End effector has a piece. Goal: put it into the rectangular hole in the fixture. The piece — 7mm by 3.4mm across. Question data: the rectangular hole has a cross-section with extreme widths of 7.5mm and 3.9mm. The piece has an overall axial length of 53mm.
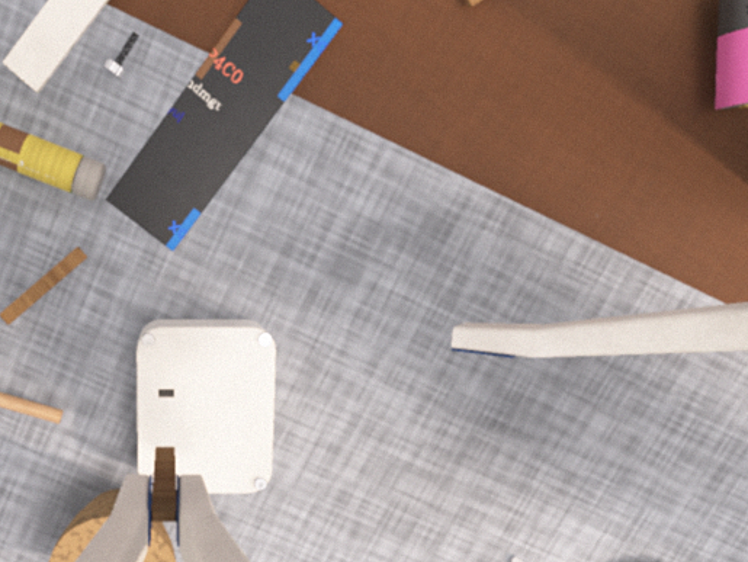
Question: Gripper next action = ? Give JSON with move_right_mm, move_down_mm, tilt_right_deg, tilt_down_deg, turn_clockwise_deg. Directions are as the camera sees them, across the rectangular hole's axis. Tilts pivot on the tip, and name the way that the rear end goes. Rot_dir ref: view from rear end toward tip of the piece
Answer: {"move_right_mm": 0.1, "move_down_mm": 0.1, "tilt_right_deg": 0, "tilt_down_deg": 0, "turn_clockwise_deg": 0}
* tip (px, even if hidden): x=165, y=450
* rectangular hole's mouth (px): x=166, y=393
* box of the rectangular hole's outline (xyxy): [158, 389, 174, 397]
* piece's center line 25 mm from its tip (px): x=164, y=477
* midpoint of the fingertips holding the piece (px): x=164, y=495
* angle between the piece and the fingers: 0.5°
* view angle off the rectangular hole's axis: 14.6°
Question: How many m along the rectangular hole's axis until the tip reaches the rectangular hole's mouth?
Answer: Hard to tell from nearly end-on: roughly 0.0550 to 0.0870 m. A side view would settle it.
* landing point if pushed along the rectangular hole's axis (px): x=166, y=393
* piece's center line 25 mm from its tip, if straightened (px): x=164, y=477
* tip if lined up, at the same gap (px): x=165, y=450
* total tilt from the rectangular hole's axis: 0.5°
